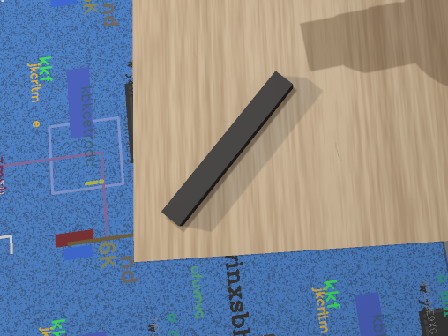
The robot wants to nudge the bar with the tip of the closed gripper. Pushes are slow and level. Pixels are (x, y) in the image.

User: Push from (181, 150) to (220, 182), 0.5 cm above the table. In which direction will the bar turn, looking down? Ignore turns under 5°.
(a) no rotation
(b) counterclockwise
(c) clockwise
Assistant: b
